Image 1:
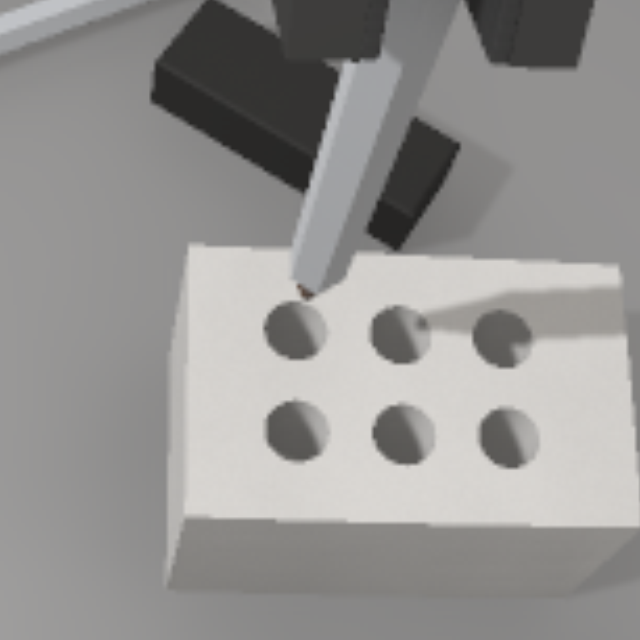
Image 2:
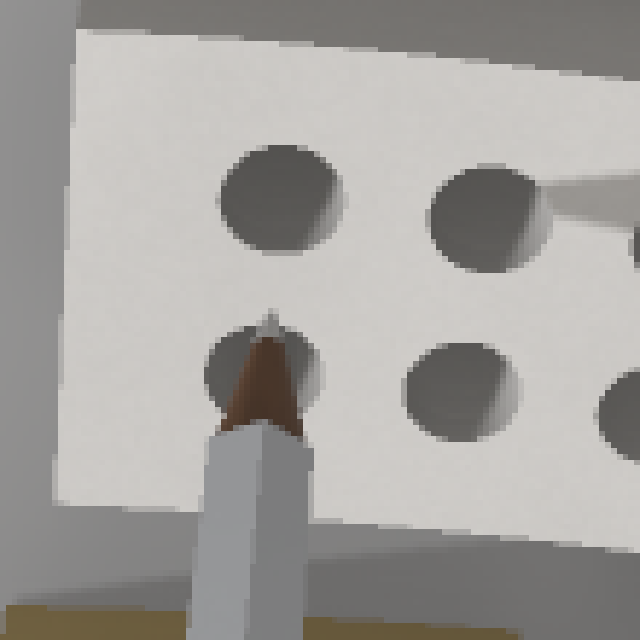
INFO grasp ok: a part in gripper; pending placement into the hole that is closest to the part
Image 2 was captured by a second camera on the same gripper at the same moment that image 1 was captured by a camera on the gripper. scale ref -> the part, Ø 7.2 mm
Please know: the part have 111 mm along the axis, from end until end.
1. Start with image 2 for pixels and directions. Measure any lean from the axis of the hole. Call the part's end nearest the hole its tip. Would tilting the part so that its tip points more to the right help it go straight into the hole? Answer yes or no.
no

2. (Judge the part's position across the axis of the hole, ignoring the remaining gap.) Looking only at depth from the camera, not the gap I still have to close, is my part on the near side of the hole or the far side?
It's on the far side.

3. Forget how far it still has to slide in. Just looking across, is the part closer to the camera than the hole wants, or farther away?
farther away

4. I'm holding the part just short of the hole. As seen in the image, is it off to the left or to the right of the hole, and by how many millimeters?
To the left, 1.1 mm

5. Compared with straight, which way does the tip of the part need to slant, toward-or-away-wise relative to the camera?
Away from the camera

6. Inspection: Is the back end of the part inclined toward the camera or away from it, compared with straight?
The back end is inclined 9.6° away from the camera.

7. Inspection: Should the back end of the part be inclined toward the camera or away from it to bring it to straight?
The back end should be inclined 9.6° toward the camera.
